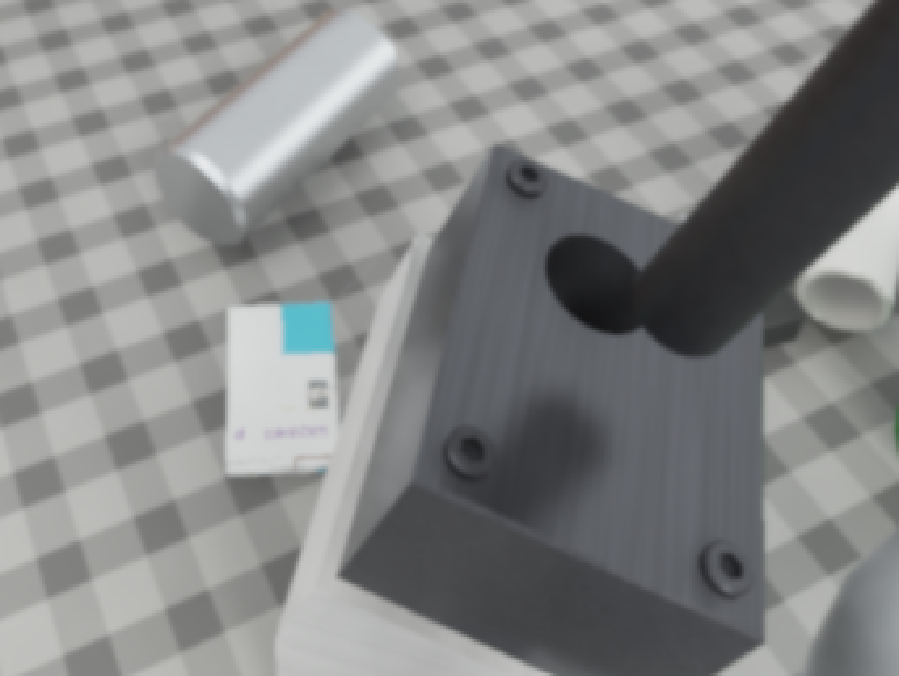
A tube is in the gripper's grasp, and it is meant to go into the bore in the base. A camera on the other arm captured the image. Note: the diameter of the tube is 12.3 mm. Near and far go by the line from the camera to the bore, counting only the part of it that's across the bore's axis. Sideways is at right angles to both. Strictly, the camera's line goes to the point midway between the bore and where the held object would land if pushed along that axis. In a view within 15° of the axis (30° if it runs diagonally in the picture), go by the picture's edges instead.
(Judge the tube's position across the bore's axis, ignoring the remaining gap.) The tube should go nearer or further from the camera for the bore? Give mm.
Further, 9 mm.
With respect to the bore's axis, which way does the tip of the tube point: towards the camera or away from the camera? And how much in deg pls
away, 9°
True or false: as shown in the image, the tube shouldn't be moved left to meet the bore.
False
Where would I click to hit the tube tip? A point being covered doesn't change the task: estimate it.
x=682, y=307
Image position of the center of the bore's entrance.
x=598, y=283
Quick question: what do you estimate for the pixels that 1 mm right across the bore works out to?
7.9
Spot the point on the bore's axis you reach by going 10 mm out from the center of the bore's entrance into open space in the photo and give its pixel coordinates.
x=632, y=240
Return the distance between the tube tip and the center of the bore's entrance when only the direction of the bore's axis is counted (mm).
16 mm
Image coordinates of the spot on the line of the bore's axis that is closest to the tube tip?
x=653, y=215
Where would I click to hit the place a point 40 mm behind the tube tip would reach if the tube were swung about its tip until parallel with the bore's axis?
x=886, y=85
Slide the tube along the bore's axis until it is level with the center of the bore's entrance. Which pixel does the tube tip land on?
x=621, y=373
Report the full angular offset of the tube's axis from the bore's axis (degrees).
9°
